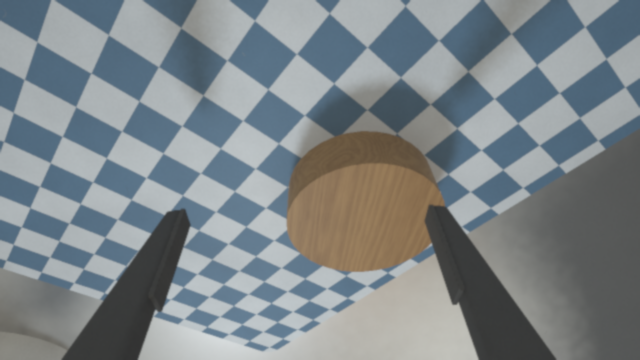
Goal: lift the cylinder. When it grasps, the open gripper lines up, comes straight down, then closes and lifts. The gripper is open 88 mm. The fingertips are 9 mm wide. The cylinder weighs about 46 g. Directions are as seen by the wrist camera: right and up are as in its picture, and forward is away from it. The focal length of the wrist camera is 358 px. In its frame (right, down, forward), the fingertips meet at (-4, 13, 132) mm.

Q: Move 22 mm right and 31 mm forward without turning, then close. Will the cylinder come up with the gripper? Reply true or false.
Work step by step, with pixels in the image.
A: Open fingertips: (260, 210) and (453, 207)
Their height above the table: 9 mm
Way in: clear.
The fingers overlap it by 12 mm from their tips.
Width at the pads: 66 mm
Once gripped, the pads press on it head-on.
Weight: about 46 g
Center of mass: (362, 207), 2 mm horizontally from the middle of where it's gripped
The pads can hold that.
Answer: true
